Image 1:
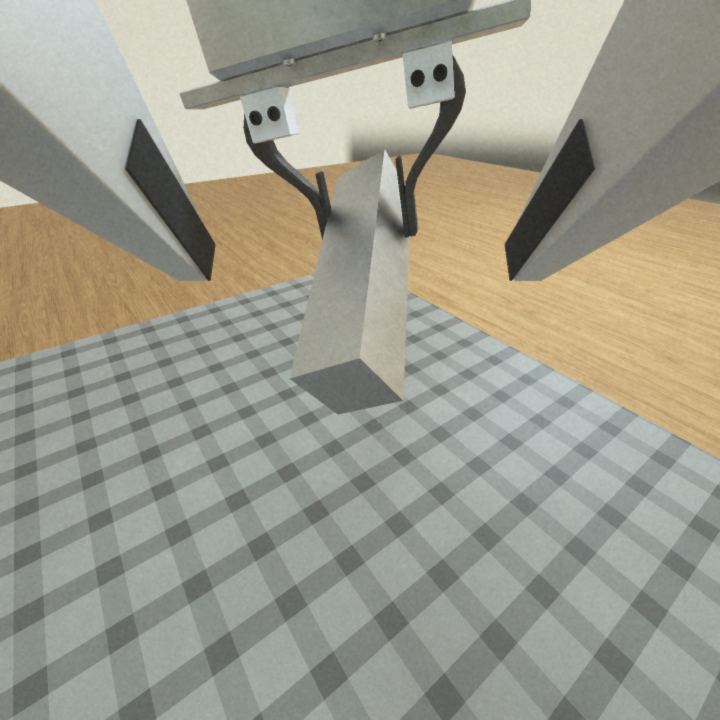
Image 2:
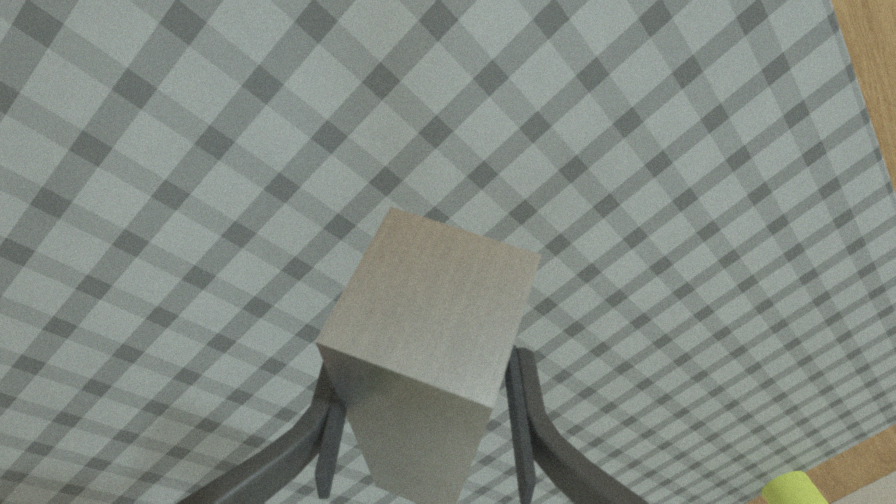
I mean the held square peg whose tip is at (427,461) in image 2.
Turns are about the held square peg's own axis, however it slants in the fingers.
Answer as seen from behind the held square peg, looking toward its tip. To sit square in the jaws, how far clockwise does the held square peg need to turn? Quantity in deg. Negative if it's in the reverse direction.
-19

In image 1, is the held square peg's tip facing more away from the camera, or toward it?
toward

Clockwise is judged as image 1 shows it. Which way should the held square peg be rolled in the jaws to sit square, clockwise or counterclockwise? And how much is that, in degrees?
clockwise, 19°

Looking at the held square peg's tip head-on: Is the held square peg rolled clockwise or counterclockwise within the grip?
counterclockwise
